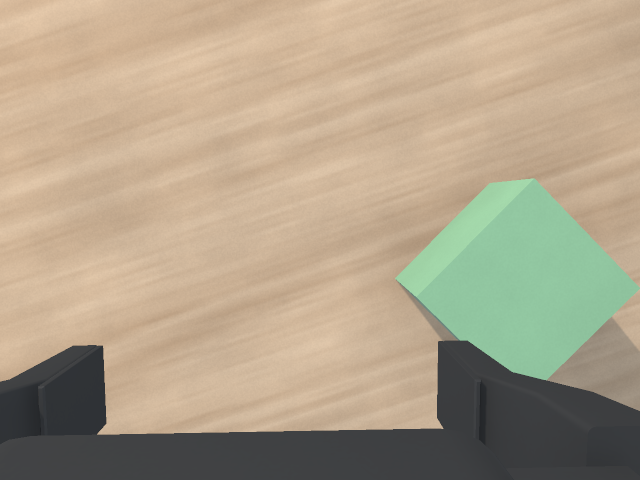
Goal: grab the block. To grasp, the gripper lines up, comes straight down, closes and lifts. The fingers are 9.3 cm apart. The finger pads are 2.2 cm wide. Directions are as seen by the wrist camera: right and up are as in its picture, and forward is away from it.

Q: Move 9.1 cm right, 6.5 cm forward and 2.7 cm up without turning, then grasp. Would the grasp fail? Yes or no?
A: No

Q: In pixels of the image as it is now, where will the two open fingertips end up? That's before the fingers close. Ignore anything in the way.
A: [395, 271] and [614, 269]

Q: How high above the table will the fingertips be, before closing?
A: 1.2 cm

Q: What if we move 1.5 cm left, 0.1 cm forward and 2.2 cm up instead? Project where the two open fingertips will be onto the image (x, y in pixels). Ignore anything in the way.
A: [52, 303] and [382, 300]

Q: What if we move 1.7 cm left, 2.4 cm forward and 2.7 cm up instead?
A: [87, 279] and [368, 276]

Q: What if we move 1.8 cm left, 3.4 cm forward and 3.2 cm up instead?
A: [97, 263] and [361, 261]

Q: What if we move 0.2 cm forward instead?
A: [108, 382] and [435, 377]
